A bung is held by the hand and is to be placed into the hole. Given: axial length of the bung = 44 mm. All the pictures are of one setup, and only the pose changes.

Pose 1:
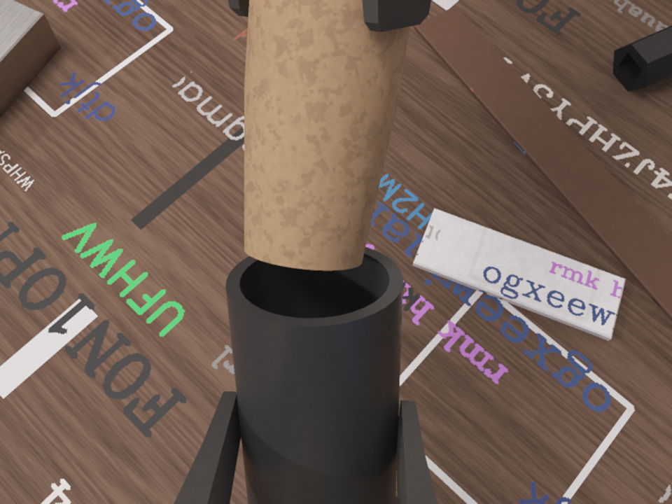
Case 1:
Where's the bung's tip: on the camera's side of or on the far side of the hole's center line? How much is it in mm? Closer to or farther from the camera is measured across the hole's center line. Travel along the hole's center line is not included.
Far side, 1.6 mm
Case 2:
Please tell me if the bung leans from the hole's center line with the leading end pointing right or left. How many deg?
Left, 8 deg
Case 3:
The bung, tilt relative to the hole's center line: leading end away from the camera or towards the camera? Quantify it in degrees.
Towards, 14 deg
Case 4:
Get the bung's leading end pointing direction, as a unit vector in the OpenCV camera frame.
[-0.12, 0.97, 0.21]

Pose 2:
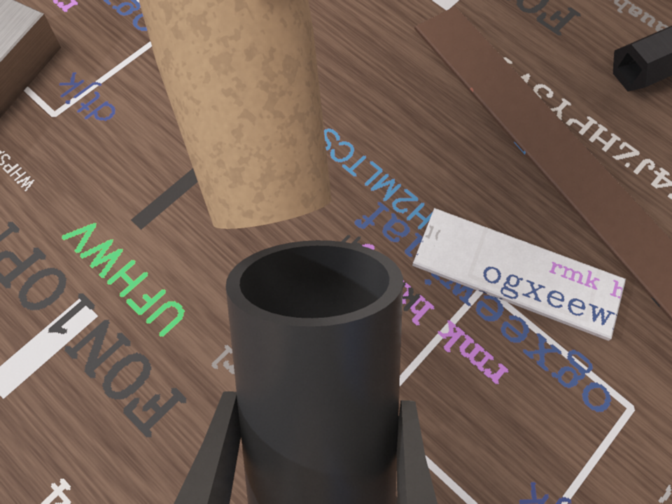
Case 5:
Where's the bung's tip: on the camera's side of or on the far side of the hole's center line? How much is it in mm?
Far side, 2.9 mm
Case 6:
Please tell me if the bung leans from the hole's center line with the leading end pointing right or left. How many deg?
Right, 9 deg
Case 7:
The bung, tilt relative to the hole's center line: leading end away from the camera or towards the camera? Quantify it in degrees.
Towards, 12 deg
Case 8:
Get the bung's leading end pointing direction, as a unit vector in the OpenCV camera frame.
[0.19, 0.95, 0.25]

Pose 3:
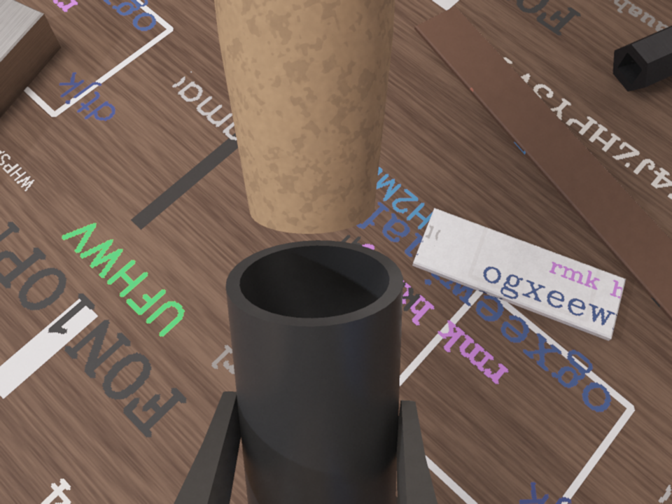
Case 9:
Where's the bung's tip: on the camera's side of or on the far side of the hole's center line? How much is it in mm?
0.0 mm
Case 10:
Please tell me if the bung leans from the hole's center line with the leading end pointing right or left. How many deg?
0 deg
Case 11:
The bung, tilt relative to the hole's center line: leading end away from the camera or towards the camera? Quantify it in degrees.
0 deg
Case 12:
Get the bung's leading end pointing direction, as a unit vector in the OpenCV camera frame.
[0.01, 0.90, 0.44]
